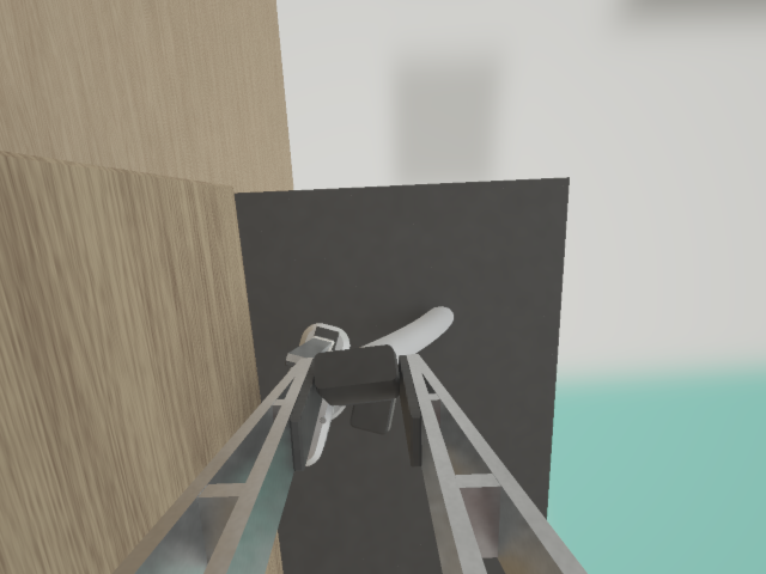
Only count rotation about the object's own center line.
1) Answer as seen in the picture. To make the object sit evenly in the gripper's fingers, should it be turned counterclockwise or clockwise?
Clockwise
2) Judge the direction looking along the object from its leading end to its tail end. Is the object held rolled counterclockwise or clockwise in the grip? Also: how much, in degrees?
Clockwise, 4 degrees
